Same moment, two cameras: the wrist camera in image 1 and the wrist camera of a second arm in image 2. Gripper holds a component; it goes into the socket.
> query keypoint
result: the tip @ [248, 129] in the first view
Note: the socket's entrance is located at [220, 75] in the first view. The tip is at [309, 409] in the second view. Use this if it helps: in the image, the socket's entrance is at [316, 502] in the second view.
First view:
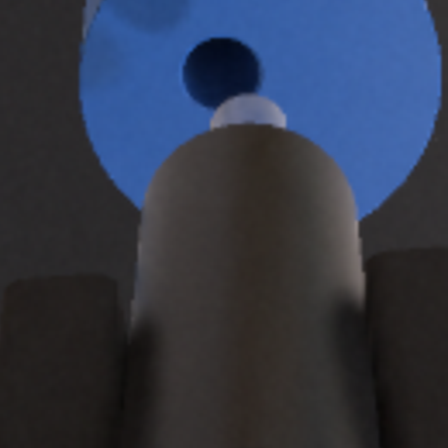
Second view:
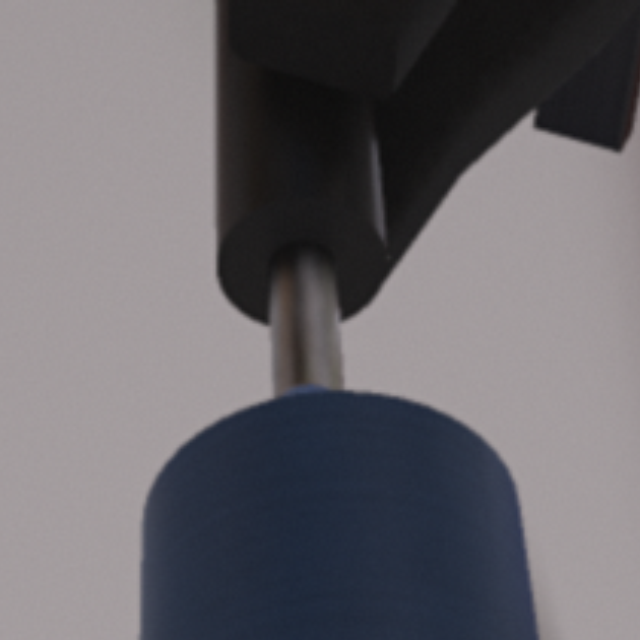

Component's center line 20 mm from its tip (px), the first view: [248, 260]
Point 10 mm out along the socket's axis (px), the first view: [224, 128]
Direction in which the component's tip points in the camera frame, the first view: [0.04, -0.45, 0.89]
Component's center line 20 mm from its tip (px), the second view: [299, 221]
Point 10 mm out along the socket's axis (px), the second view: [310, 398]
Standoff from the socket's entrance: 10.5 mm
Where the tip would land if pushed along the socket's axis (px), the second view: [315, 518]
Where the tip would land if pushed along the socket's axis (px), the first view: [243, 72]
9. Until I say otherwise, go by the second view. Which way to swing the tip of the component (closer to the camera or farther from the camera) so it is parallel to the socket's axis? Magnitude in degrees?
2 degrees closer
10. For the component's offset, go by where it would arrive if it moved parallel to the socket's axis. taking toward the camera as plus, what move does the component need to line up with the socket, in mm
+1.6 mm
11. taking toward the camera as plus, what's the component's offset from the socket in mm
-1.6 mm
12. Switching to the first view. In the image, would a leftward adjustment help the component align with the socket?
Yes
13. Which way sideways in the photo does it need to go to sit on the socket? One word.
left
